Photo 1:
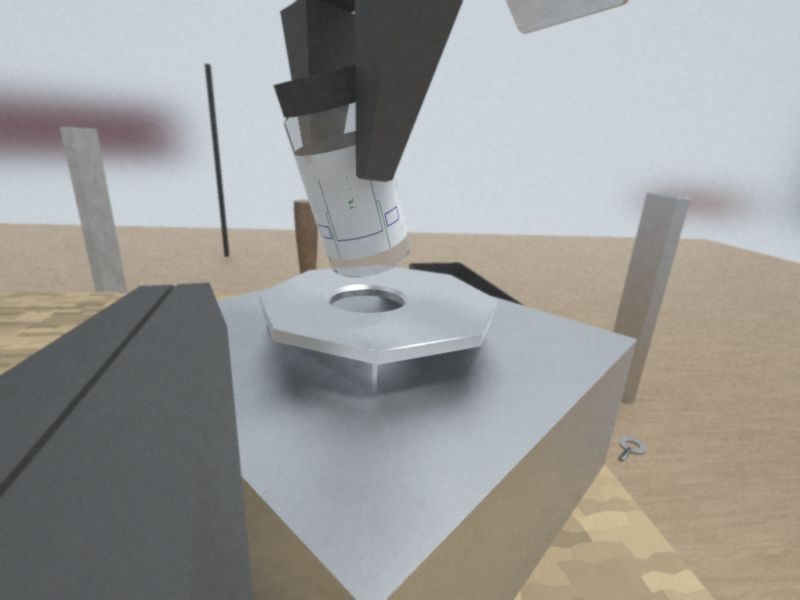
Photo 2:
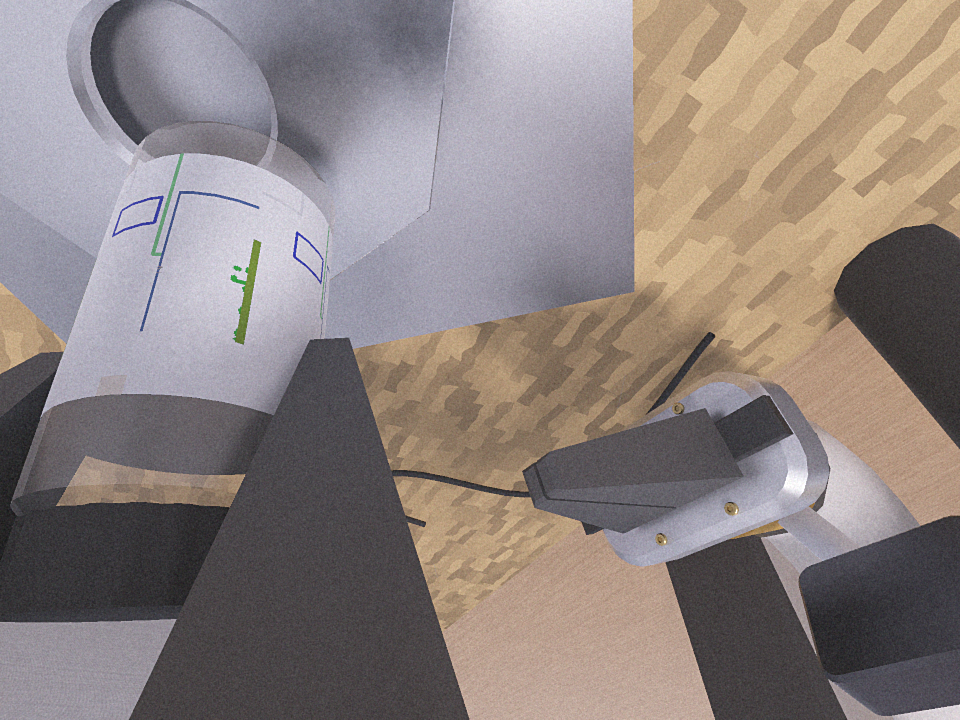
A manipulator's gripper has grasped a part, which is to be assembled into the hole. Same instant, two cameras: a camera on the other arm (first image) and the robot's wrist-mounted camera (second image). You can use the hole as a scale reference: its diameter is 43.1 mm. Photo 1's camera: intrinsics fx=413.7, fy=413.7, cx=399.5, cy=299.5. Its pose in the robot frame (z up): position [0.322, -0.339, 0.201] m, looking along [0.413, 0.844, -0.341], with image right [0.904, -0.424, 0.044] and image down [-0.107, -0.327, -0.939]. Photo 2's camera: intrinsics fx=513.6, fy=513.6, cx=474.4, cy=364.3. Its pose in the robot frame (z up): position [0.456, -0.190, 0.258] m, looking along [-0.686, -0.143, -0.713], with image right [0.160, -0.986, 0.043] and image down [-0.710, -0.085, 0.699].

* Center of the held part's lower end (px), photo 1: [371, 259]
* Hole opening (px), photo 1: [367, 297]
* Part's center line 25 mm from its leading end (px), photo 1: [358, 212]
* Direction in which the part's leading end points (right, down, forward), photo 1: [0.21, 0.84, 0.51]
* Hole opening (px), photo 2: [177, 104]
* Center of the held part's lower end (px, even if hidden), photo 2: [241, 195]
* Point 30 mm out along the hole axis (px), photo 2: [123, 154]
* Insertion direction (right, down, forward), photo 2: [-0.04, -0.70, 0.71]
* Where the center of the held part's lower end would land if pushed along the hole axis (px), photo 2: [272, 144]
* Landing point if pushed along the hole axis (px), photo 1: [370, 312]
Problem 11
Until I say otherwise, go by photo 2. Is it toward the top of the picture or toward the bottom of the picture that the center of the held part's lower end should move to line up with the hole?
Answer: Up
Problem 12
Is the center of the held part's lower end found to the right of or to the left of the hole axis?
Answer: Right
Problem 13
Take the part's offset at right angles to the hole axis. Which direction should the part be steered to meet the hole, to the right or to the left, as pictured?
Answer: It should be steered to the left.
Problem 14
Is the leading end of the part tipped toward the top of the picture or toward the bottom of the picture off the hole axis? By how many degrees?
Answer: 18.3° up
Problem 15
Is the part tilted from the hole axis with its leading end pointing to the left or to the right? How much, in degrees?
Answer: 0.9° left
